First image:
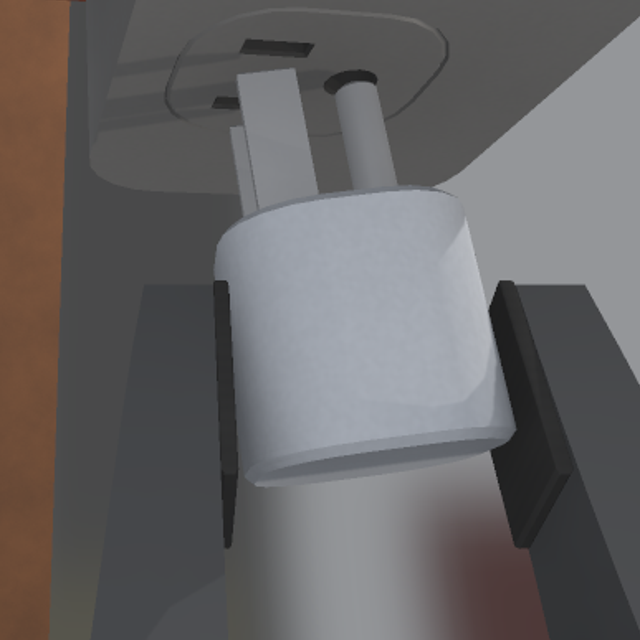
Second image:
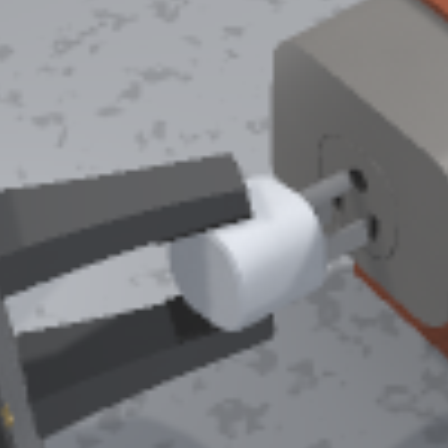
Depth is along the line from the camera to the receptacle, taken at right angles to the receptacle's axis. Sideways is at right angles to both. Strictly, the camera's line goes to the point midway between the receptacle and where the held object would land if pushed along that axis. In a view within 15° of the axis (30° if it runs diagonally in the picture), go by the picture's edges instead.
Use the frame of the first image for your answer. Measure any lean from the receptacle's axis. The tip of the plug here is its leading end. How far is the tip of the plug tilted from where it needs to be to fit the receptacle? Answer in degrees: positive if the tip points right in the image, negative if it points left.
-4.2°

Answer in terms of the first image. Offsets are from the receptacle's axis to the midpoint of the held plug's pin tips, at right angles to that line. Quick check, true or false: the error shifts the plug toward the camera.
True

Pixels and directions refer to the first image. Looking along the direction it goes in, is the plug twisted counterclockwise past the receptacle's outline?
Yes.

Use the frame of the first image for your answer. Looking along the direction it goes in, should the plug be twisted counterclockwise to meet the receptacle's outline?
No.
